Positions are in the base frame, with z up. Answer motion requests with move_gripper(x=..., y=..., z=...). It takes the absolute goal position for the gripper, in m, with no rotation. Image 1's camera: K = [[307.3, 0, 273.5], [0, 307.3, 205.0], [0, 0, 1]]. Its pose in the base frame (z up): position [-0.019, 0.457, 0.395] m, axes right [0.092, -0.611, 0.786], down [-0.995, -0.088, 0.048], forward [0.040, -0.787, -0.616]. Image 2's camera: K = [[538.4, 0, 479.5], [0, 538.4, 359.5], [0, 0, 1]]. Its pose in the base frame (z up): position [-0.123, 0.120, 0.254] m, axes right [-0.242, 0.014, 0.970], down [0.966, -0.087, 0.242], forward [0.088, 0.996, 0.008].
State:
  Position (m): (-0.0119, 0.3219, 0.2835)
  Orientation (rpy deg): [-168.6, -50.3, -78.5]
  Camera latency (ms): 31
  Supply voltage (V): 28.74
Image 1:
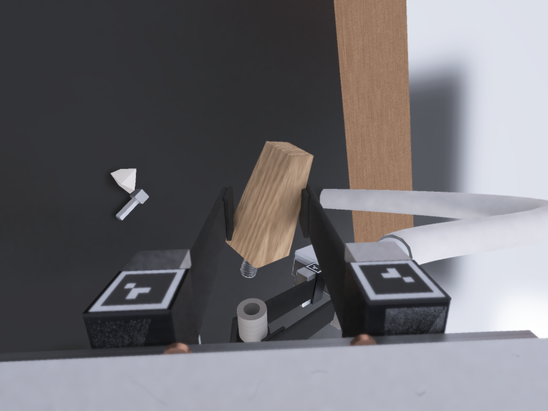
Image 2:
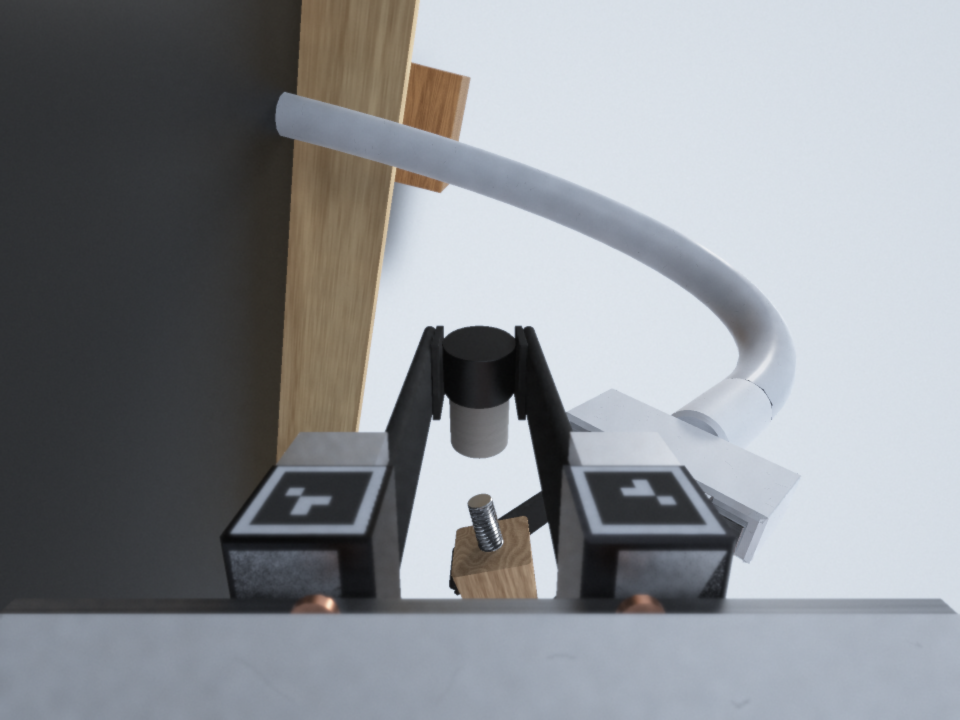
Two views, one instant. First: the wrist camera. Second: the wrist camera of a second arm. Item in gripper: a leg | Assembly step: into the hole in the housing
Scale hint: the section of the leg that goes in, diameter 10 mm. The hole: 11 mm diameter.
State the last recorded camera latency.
31 ms

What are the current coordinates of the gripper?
(-0.0119, 0.3219, 0.2835)

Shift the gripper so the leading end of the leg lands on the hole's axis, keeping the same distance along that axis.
move_gripper(x=-0.0113, y=0.3206, z=0.2836)

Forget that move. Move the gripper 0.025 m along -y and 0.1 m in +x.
move_gripper(x=0.0881, y=0.2969, z=0.2835)
